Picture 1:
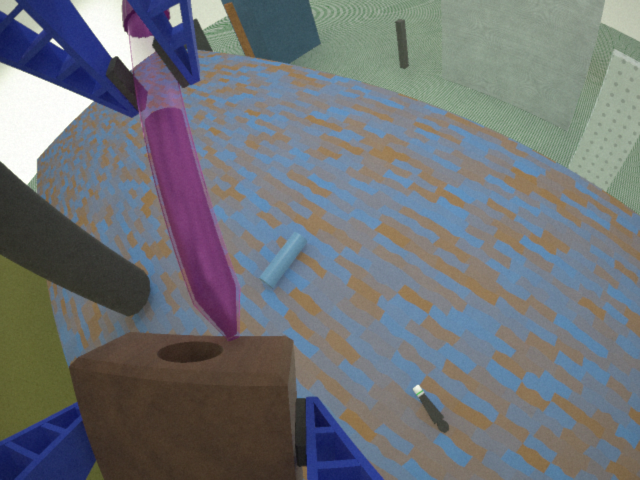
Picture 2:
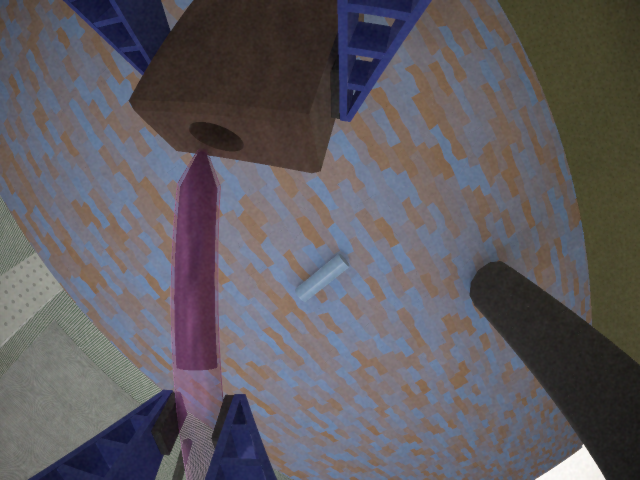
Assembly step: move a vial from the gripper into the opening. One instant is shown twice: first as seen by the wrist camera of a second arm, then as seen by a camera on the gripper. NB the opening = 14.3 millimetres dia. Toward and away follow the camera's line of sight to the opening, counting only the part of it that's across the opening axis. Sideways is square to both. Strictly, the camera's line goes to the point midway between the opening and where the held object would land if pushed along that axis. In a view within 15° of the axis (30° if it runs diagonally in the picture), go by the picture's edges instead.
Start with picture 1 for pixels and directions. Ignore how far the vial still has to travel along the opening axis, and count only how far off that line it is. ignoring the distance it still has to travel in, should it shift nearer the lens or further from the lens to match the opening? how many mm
nearer the lens, 5.5 mm
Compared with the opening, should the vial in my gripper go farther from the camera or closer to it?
It should go closer to the camera.
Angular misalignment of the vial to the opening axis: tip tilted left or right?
Right
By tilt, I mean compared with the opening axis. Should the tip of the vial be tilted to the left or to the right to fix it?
The tip should be tilted to the left.
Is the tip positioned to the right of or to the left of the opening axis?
Right
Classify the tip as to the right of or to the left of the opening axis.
Right
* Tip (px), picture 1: (233, 338)
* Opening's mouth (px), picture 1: (190, 351)
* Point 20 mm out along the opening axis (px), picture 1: (182, 255)
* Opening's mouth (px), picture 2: (215, 137)
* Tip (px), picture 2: (202, 151)
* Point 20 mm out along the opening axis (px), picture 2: (187, 216)
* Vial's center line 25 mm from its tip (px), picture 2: (195, 241)
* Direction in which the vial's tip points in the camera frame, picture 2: [-0.05, -0.97, 0.23]
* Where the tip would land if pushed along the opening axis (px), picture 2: (203, 149)
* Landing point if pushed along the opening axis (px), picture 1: (233, 340)
